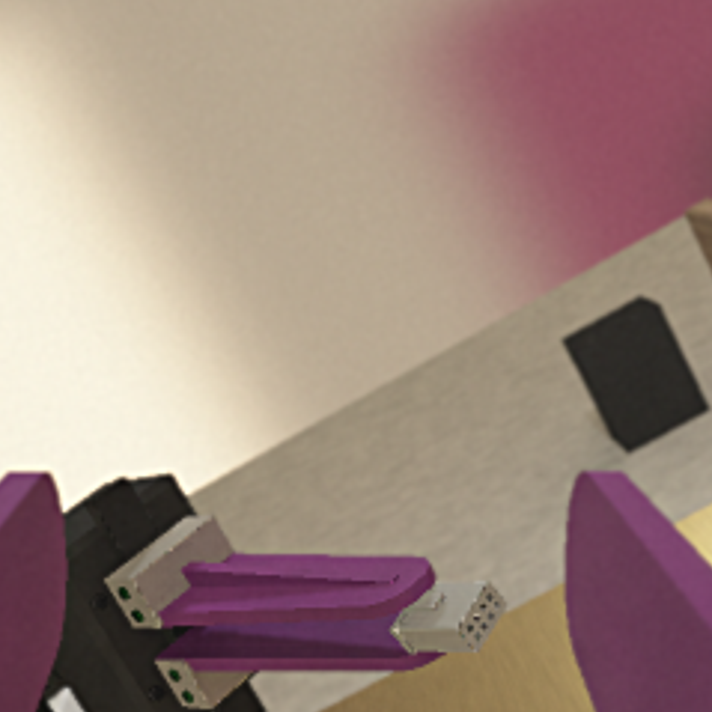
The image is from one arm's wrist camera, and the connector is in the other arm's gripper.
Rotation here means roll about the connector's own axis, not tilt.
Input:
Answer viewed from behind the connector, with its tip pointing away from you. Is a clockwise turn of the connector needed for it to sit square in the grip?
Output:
No
